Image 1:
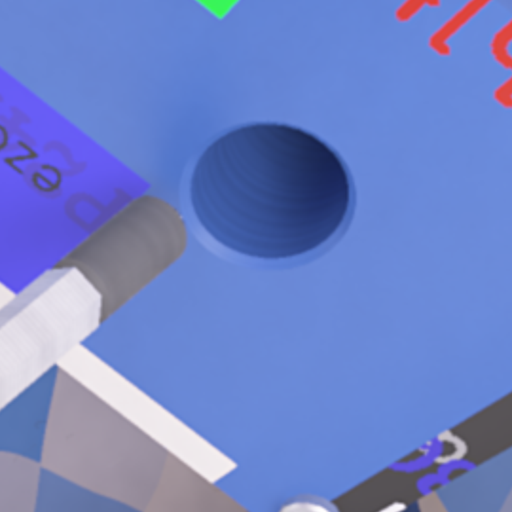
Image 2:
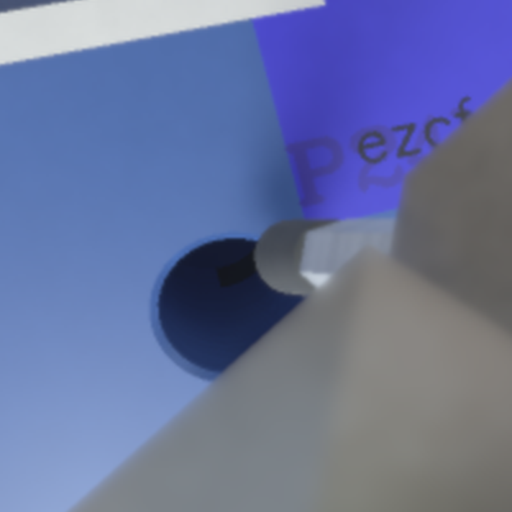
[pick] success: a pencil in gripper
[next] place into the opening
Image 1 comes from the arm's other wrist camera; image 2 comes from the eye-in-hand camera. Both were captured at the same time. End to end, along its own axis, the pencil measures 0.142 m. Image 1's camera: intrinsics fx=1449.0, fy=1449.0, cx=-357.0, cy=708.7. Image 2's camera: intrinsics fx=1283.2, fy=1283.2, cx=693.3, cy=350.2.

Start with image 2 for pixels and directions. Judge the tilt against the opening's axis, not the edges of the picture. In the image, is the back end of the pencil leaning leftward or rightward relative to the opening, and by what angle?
Rightward, 16°

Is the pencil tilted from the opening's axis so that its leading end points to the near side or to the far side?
far side

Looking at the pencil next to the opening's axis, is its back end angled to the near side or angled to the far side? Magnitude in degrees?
near side, 11 deg

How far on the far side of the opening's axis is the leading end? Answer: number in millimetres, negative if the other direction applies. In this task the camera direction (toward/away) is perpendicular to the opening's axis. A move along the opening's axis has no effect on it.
-5.5

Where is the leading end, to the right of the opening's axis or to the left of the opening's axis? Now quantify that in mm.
right, 7.1 mm

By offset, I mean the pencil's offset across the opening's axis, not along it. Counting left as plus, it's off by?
-7.1 mm
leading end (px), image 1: [161, 224]
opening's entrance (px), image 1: [264, 198]
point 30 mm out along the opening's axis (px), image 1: [167, 386]
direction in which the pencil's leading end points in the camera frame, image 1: [0.74, -0.62, 0.27]
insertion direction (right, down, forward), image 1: [0.50, -0.75, 0.44]
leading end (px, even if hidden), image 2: [289, 256]
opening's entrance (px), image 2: [236, 309]
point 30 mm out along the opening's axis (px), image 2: [267, 414]
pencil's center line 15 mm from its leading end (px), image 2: [340, 259]
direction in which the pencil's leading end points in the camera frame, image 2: [-0.58, -0.08, 0.81]
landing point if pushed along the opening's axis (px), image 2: [283, 243]
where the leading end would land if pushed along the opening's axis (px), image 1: [177, 196]

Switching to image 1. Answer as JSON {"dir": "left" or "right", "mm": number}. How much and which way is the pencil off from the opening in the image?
{"dir": "left", "mm": 8.1}
